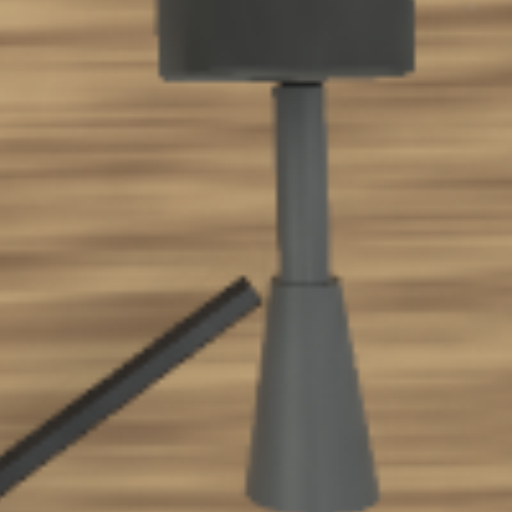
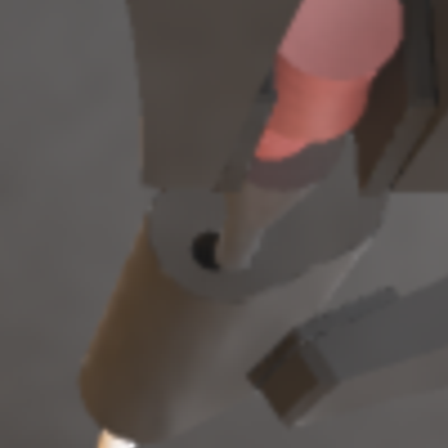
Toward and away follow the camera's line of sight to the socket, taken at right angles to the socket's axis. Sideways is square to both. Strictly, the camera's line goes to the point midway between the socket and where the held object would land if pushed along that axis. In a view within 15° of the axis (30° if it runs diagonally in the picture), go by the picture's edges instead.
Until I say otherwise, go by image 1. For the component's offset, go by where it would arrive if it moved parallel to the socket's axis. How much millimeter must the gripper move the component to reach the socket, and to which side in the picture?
1.6 mm to the left
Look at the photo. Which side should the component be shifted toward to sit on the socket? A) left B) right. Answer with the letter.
A
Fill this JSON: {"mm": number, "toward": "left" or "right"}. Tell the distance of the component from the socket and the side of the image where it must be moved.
{"mm": 1.6, "toward": "left"}
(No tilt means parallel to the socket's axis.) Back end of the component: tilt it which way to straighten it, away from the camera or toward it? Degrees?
Toward the camera, 8°
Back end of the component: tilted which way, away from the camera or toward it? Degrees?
Away from the camera, 8°
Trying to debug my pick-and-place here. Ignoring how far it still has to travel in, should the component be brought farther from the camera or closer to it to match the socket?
Farther
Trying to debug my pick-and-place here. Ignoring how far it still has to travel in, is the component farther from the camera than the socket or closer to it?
Closer
